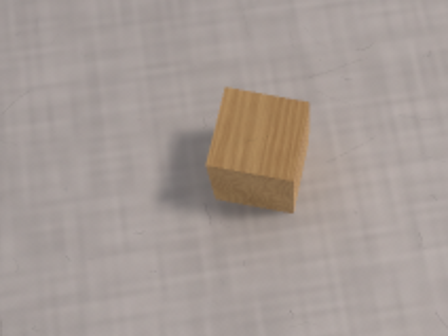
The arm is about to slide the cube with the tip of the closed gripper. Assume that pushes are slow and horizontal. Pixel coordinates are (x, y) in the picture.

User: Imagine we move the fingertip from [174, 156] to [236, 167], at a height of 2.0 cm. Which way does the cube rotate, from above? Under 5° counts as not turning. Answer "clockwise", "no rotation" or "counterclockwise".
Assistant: counterclockwise
